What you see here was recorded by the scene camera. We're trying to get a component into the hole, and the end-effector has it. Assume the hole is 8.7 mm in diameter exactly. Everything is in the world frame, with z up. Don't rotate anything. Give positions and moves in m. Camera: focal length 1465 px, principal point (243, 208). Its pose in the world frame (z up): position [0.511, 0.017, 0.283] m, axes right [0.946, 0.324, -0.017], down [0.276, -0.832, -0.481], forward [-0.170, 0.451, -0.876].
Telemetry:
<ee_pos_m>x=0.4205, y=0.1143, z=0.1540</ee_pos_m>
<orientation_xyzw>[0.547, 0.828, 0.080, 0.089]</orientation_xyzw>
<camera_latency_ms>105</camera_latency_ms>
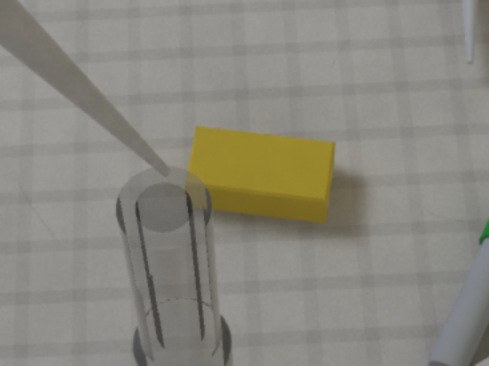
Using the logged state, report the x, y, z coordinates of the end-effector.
x=0.4205, y=0.1143, z=0.1540

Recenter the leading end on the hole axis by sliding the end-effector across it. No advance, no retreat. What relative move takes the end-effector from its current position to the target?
x=0.0001, y=-0.0027, z=0.0000

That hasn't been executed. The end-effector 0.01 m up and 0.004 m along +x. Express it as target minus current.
x=0.0040, y=0.0000, z=0.0100
